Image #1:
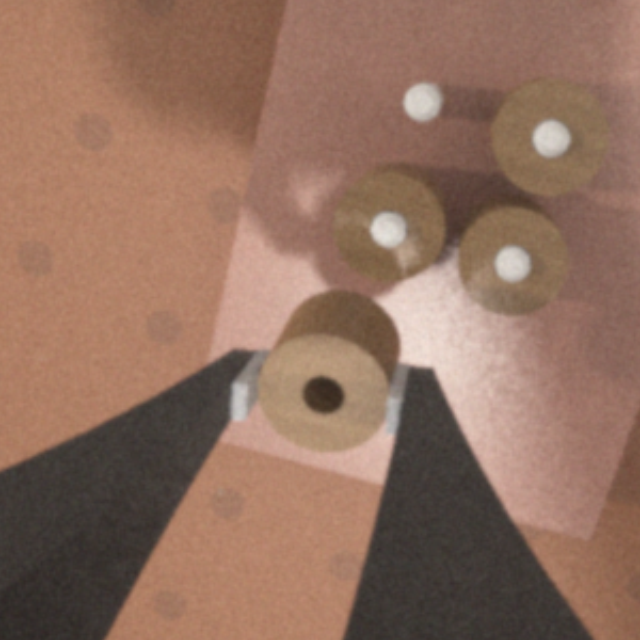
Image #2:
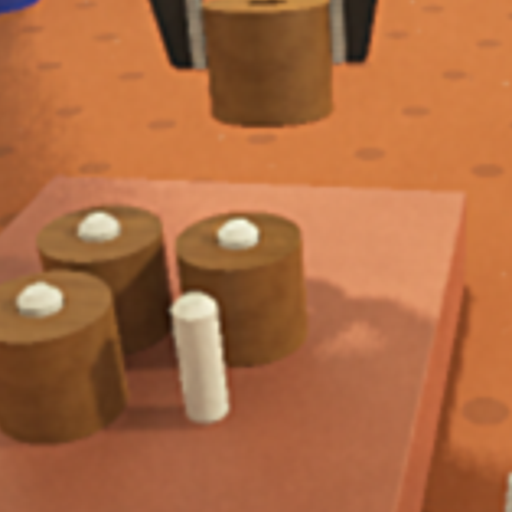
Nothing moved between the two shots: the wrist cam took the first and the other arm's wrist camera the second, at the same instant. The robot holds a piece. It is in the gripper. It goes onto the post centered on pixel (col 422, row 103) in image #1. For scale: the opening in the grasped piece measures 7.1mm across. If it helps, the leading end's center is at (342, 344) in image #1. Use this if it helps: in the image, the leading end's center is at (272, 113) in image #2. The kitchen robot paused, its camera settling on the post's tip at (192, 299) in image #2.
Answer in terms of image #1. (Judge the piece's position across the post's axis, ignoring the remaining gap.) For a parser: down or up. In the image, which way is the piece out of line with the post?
down

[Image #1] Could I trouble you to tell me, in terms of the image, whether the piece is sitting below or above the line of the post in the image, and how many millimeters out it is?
Below, 42.6 mm

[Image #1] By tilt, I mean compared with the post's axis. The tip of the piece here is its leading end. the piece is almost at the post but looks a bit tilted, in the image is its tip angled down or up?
its tip is angled up.

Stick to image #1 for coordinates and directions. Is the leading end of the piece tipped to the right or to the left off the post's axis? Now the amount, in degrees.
right, 1°

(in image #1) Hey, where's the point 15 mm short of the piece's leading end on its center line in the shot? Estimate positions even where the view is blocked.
(327, 383)

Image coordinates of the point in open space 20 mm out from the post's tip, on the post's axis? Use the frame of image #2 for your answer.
(176, 174)

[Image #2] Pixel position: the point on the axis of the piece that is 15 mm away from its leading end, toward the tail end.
(267, 25)

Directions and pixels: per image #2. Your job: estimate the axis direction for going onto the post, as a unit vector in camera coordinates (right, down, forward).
[0.04, 0.85, 0.53]

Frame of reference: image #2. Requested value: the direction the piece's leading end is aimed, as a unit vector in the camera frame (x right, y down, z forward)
[0.03, 0.91, 0.41]

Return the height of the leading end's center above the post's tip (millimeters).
11.9 mm

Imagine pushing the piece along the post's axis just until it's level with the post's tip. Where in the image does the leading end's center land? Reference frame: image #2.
(277, 176)

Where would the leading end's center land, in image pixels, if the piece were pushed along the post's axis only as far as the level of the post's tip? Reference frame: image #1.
(351, 324)
